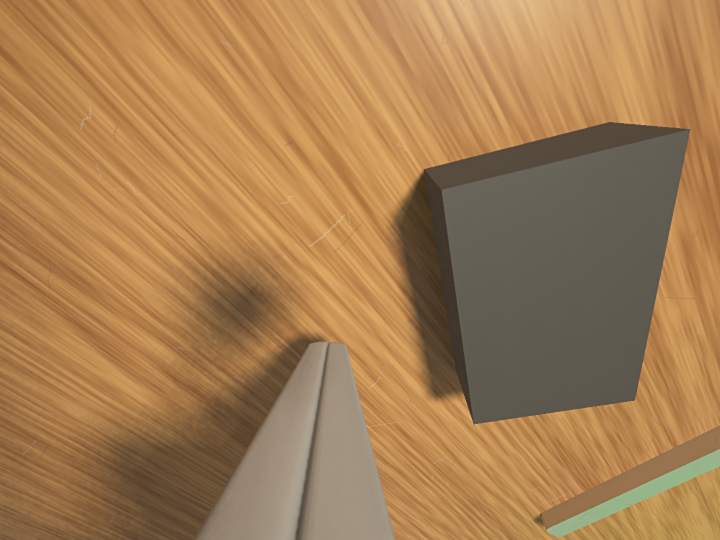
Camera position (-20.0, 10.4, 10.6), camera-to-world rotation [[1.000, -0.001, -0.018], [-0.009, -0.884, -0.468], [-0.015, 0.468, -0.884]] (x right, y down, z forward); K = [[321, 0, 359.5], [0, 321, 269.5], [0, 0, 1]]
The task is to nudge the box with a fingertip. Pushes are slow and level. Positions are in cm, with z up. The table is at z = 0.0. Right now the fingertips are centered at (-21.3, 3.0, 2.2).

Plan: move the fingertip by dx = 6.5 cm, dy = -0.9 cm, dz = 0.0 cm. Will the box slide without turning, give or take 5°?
No

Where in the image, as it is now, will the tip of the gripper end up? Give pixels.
(516, 367)

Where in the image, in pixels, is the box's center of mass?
(534, 289)

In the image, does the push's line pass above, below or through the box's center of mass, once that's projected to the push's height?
Below it
